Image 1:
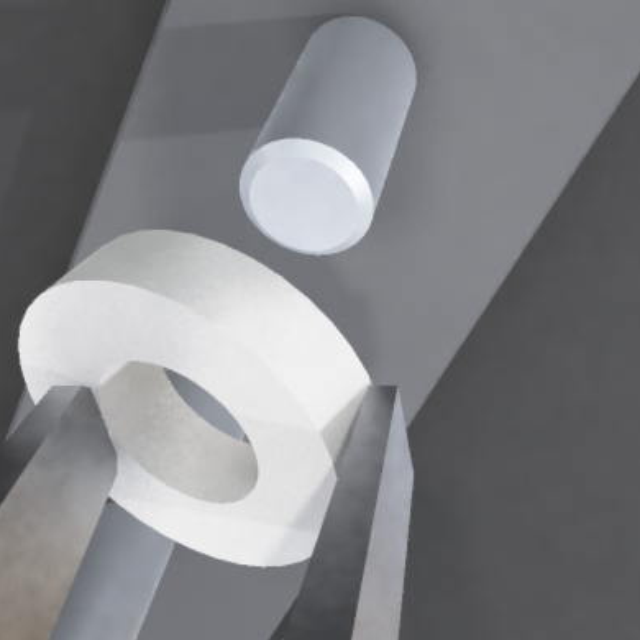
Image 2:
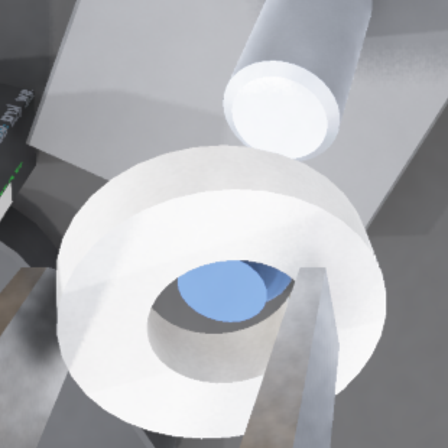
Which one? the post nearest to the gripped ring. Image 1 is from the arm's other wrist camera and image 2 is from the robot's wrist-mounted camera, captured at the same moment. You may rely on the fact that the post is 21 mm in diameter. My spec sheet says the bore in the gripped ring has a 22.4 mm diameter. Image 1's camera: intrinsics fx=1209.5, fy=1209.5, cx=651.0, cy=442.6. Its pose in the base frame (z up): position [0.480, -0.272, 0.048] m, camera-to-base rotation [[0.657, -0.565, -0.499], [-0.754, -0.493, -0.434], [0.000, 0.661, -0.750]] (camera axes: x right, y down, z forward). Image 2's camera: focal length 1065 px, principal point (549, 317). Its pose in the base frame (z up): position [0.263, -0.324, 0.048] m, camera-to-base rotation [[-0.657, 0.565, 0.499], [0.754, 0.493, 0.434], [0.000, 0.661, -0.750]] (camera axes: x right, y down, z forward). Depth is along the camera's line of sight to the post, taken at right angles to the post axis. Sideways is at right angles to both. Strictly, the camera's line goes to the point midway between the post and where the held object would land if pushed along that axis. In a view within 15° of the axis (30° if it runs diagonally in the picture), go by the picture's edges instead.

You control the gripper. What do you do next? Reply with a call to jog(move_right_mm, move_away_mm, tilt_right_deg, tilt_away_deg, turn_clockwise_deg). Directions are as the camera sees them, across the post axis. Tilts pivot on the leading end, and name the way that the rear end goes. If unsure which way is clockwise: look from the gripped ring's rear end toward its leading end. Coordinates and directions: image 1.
jog(-0.2, 0.3, 17, -10, 0)
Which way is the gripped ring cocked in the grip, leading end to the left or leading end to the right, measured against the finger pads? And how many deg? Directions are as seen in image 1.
right, 20°
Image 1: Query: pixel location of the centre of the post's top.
(304, 205)
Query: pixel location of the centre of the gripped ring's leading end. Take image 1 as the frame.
(232, 380)
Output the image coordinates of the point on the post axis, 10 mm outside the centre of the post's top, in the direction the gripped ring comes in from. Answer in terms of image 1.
(289, 239)
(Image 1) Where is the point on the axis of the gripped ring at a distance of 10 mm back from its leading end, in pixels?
(185, 427)
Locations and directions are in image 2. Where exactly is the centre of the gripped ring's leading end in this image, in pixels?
(221, 275)
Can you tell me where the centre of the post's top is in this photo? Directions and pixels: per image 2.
(279, 118)
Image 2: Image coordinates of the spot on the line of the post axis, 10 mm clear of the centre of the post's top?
(268, 148)
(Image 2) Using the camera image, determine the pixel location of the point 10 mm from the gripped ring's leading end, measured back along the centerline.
(229, 317)
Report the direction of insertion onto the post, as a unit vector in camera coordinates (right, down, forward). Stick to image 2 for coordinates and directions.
[0.00, -0.66, 0.75]
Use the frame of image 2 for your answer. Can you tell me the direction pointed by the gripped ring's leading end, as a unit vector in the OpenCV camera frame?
[-0.34, -0.62, 0.71]
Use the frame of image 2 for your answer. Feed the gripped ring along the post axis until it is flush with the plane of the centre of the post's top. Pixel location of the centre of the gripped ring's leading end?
(278, 119)
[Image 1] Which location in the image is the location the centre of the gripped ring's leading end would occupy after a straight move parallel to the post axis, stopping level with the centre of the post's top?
(306, 204)
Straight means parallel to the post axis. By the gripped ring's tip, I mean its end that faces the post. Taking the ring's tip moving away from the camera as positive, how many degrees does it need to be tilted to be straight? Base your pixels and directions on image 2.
-9°
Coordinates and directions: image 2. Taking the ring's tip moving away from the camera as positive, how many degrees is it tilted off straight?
9°
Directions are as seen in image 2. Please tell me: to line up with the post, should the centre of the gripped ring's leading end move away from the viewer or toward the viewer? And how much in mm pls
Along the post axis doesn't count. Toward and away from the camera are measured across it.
toward, 0.3 mm
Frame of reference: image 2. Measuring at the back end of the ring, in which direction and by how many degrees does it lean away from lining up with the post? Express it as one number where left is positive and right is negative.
-18°
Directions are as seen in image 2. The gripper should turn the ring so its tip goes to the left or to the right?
So the tip goes to the right.
